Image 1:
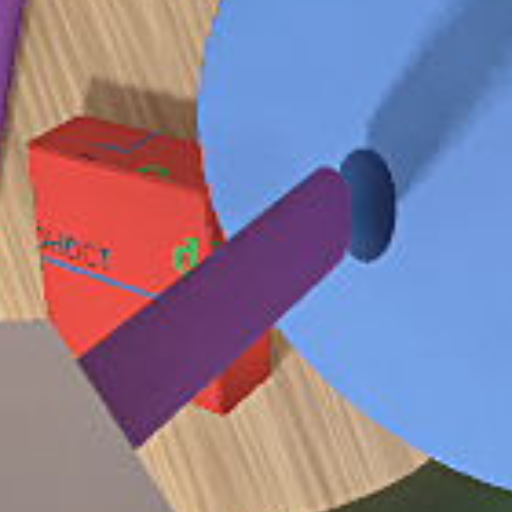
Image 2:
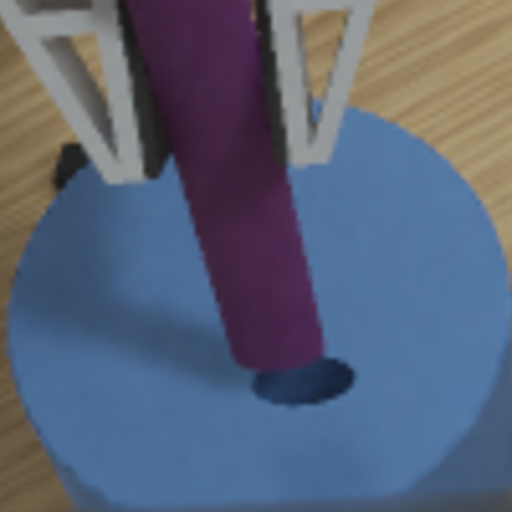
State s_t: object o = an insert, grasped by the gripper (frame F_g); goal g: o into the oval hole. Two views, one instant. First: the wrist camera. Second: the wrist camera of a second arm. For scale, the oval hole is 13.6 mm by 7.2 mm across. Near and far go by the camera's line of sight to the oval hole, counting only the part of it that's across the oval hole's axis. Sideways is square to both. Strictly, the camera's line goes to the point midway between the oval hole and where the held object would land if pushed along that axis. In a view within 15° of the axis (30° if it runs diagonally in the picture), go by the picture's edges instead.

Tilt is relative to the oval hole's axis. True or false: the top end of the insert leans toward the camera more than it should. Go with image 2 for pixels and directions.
False
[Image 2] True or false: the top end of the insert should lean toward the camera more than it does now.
True
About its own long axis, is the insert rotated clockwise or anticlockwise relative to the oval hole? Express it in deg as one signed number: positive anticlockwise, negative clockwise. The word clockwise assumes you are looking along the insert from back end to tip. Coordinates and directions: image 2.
0
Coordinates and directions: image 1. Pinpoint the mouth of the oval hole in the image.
(364, 205)
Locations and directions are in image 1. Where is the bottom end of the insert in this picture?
(326, 218)
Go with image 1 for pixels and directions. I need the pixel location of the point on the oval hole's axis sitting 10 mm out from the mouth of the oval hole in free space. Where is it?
(314, 245)
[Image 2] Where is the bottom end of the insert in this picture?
(279, 352)
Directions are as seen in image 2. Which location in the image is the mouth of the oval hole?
(303, 380)
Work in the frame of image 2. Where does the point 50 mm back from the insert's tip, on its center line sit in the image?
(215, 105)
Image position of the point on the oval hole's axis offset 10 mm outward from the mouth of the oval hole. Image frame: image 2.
(294, 343)
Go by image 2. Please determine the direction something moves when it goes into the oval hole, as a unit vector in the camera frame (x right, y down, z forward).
[0.03, 0.35, 0.94]
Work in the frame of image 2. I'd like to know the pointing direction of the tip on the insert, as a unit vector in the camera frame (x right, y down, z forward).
[0.03, 0.39, 0.92]
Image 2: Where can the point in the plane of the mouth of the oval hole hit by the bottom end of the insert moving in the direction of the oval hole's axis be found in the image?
(287, 382)
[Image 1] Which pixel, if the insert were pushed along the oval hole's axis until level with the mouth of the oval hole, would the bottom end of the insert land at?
(365, 187)
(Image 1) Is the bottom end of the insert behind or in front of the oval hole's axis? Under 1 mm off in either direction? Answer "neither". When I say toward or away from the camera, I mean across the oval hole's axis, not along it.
in front
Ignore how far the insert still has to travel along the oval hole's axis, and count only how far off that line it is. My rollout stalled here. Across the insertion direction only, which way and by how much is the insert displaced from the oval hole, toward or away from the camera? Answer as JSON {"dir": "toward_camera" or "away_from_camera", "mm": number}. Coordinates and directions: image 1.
{"dir": "toward_camera", "mm": 1.7}
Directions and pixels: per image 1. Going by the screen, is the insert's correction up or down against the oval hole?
The correction is down on the screen.
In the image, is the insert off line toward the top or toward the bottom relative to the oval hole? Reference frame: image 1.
Toward the top
